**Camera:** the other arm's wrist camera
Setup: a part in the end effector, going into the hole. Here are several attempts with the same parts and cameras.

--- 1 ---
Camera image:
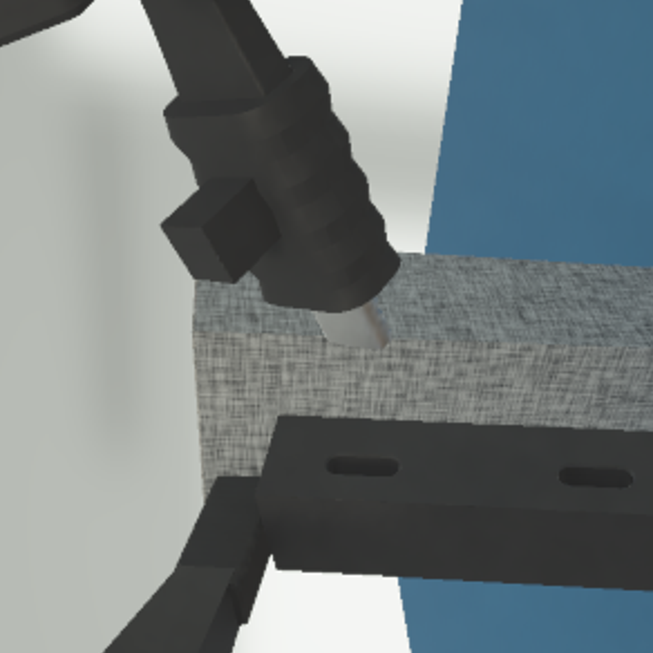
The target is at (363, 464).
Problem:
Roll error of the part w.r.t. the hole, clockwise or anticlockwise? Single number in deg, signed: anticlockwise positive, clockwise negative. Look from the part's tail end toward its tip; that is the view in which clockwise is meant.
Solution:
-28
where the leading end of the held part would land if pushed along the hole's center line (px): (373, 461)

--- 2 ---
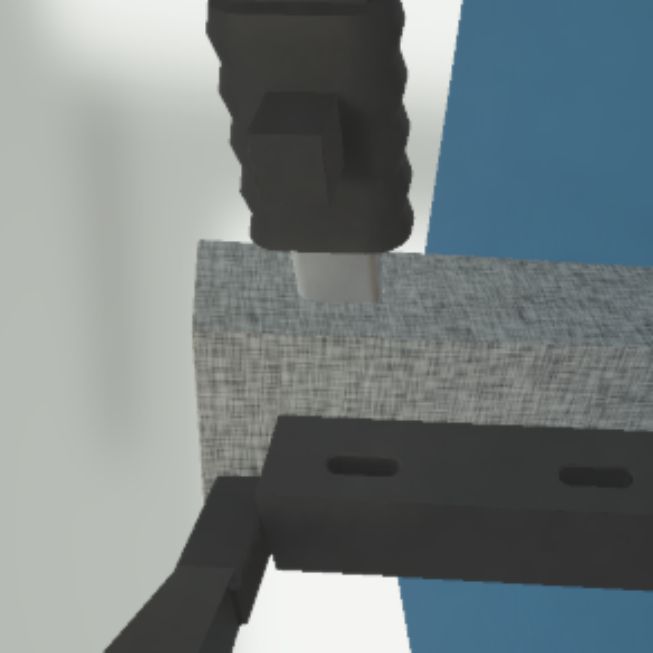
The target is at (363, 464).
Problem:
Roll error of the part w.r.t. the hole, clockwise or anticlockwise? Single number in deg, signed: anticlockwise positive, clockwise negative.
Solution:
0
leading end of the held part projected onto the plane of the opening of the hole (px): (363, 464)

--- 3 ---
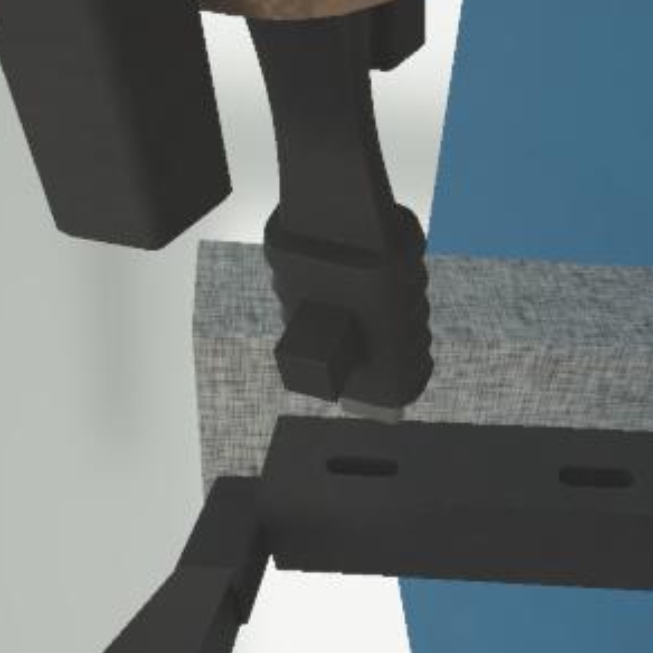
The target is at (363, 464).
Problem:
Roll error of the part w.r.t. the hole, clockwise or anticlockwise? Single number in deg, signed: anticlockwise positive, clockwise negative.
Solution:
-15
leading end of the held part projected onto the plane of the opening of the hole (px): (376, 449)

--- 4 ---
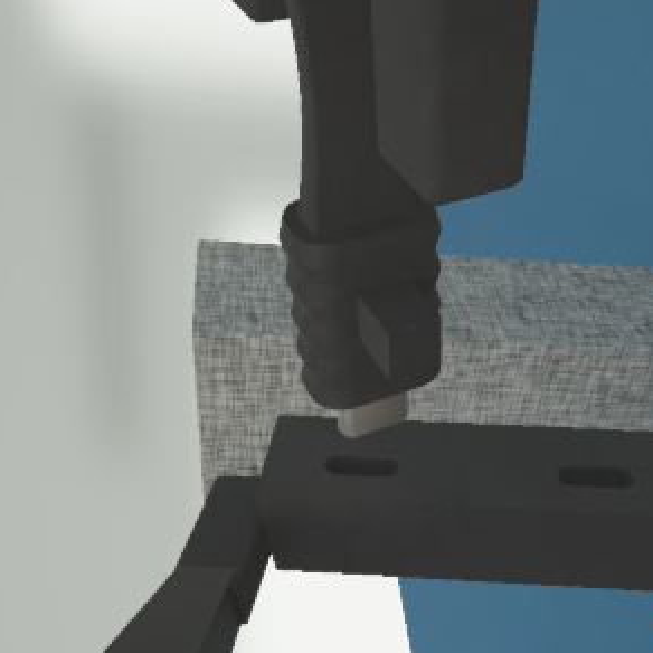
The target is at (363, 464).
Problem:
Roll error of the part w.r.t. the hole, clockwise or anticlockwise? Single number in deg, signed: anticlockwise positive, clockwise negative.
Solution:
32
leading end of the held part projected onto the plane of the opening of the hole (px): (379, 461)

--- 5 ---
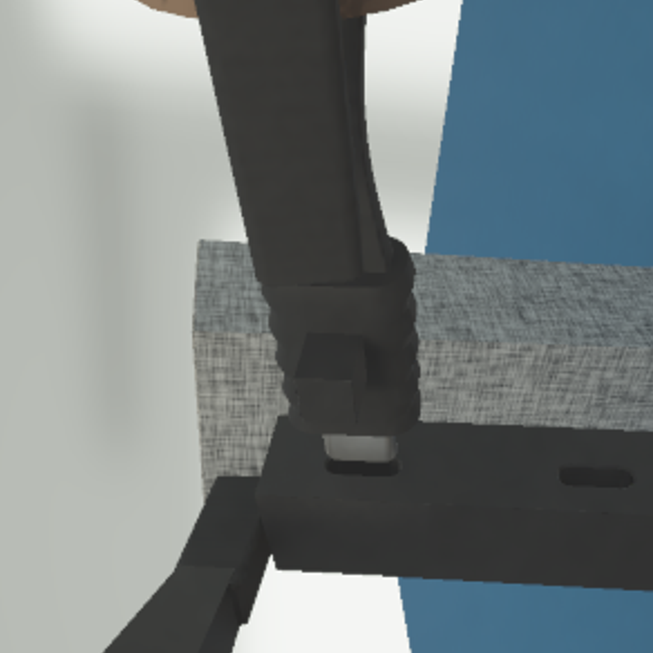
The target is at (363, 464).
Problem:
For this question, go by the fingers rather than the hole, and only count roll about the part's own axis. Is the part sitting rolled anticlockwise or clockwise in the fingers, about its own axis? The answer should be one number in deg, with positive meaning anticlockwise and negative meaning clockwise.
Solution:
-10
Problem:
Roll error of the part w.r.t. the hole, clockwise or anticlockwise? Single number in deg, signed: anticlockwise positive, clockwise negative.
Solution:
0
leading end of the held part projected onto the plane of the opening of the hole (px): (363, 464)

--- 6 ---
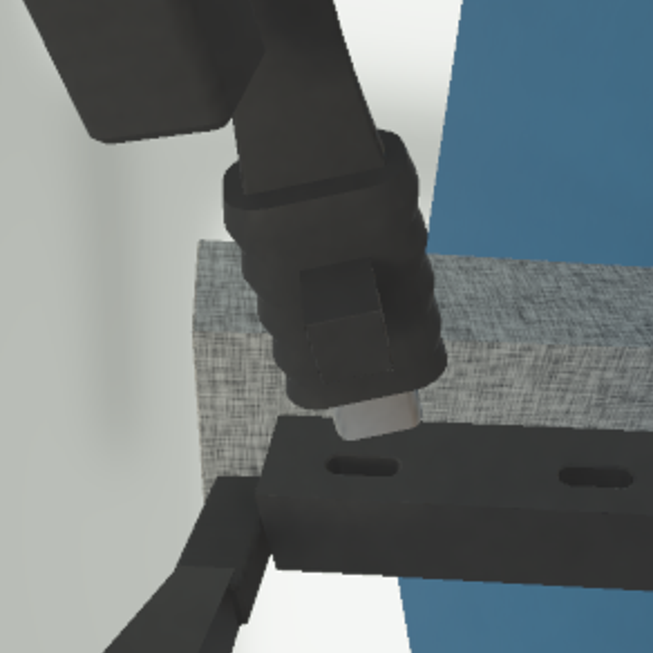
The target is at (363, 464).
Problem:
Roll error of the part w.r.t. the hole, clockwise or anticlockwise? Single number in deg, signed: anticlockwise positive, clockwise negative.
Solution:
14
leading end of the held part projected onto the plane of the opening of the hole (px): (391, 532)

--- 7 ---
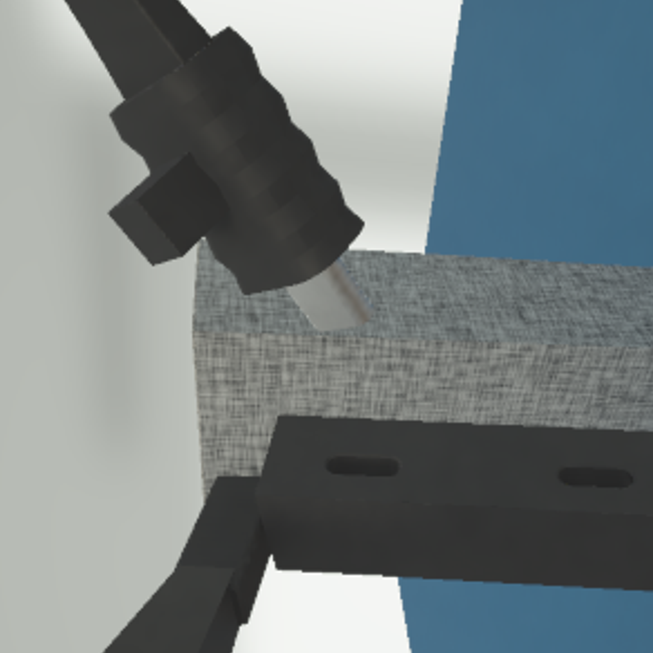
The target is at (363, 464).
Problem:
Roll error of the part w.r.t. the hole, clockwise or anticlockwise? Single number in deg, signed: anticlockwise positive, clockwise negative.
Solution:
-28
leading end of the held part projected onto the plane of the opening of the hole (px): (363, 464)

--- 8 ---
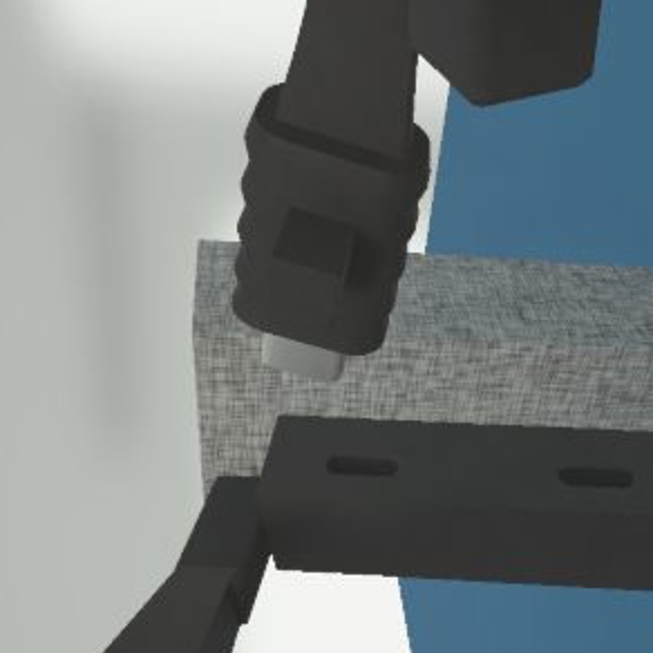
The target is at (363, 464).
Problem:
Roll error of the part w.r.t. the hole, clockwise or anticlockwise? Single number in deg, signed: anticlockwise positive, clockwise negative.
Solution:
-1
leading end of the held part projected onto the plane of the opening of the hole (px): (322, 479)
